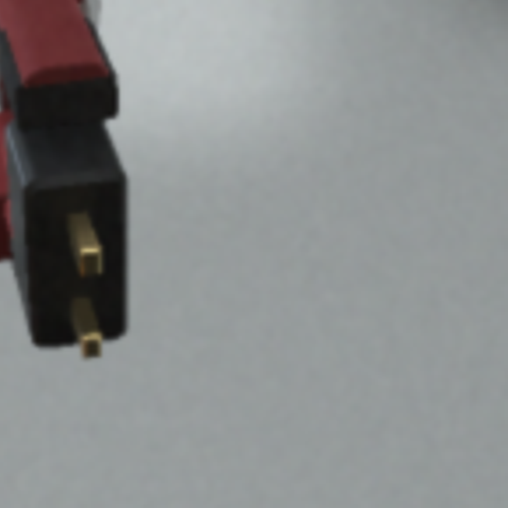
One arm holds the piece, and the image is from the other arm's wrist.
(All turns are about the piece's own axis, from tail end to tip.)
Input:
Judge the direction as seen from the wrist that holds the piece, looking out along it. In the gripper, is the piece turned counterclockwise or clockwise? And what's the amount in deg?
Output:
0°
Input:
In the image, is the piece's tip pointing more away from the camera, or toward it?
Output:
Toward
